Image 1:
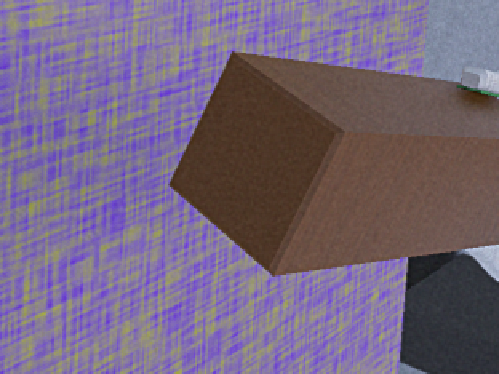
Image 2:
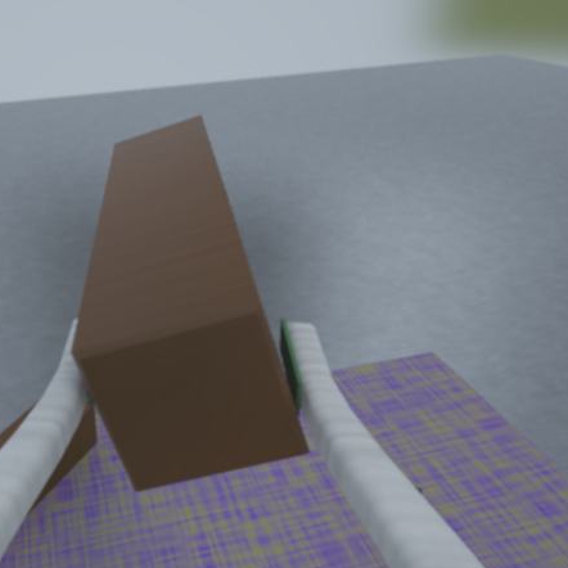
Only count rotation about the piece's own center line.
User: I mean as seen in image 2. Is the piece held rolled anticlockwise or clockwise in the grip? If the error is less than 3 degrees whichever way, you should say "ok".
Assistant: anticlockwise
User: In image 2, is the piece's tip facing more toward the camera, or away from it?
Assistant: away
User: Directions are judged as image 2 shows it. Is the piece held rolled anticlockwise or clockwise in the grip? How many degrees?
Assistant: anticlockwise, 17 degrees
